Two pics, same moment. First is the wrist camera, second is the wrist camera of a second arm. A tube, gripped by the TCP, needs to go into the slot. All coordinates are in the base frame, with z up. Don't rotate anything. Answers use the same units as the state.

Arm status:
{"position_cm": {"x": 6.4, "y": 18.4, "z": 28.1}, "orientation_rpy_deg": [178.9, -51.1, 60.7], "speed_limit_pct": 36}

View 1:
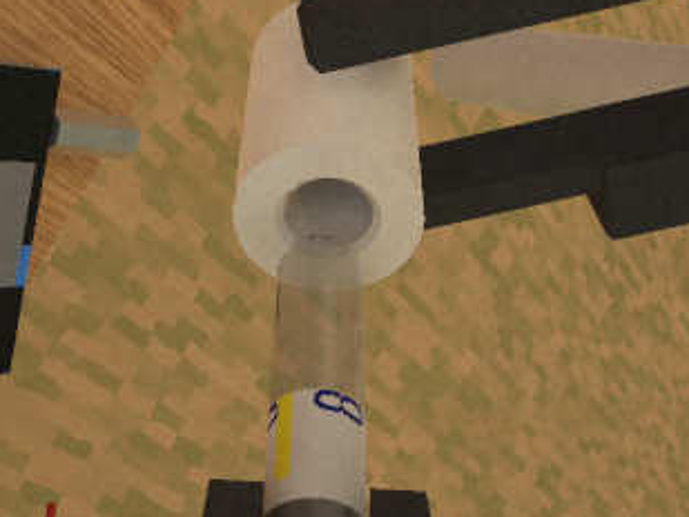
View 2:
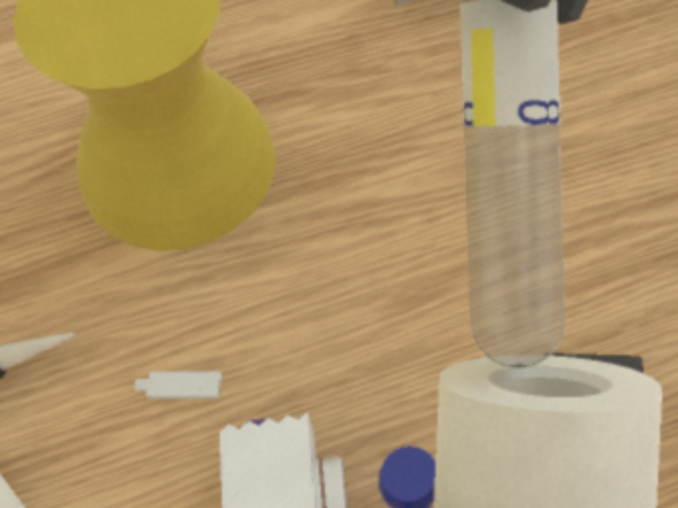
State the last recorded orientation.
[178.9, -51.1, 60.7]
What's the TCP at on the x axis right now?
6.4 cm
